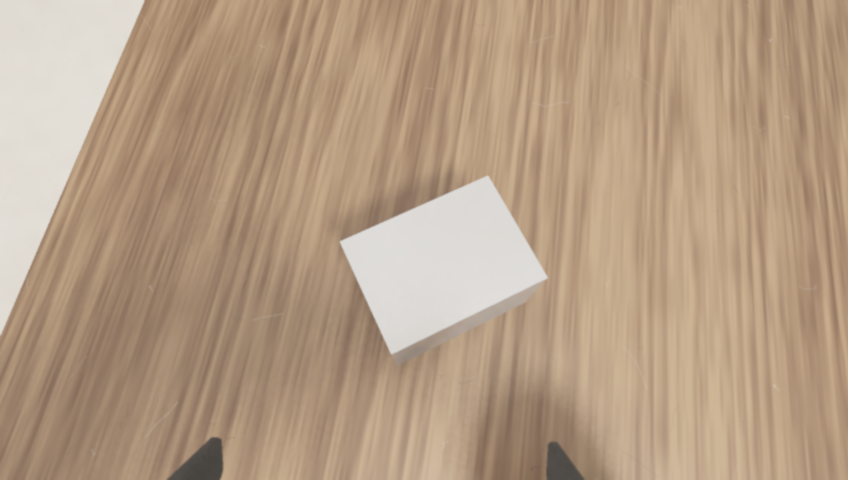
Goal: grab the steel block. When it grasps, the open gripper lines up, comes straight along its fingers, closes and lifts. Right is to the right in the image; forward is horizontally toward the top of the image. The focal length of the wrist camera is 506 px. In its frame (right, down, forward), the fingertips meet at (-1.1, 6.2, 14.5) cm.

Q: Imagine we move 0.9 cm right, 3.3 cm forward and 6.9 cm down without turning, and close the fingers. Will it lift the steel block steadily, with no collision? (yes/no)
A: no
